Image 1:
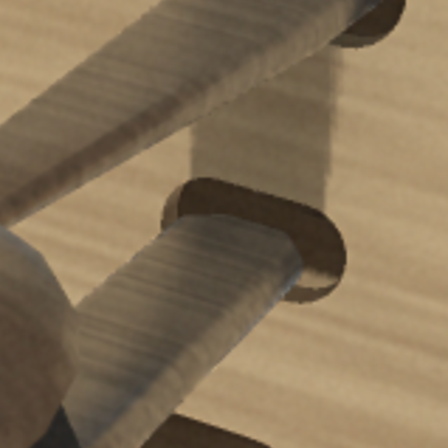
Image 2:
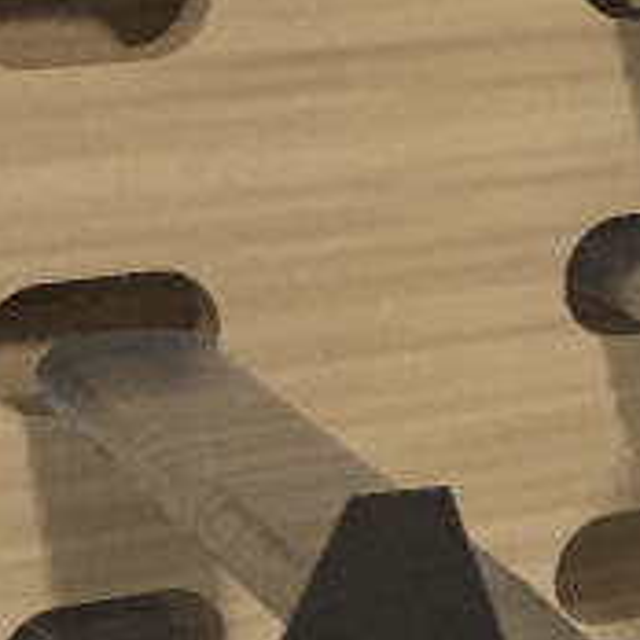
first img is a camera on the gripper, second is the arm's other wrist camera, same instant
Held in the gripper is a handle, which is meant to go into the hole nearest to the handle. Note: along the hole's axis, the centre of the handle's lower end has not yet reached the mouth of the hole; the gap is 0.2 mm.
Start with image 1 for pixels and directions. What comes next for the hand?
It's lined up and straight, so slide it straight in.
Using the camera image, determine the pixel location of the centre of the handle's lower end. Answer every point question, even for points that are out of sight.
(252, 236)
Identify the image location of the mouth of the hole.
(252, 240)
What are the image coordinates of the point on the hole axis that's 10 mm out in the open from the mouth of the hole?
(208, 281)
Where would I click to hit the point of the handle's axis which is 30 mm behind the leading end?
(106, 372)
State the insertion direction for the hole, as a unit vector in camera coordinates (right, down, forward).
[0.43, -0.40, 0.81]
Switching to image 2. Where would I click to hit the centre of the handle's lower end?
(101, 350)
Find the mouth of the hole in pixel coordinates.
(100, 342)
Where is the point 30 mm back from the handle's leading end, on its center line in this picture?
(289, 507)
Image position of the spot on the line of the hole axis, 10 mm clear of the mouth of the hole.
(156, 389)
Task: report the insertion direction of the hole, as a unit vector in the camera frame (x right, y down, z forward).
[-0.43, -0.36, 0.83]
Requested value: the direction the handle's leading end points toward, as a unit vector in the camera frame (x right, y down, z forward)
[-0.43, -0.36, 0.83]
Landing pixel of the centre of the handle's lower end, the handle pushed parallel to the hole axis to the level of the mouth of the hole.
(101, 349)
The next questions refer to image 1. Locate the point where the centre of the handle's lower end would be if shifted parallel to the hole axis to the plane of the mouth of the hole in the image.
(253, 235)
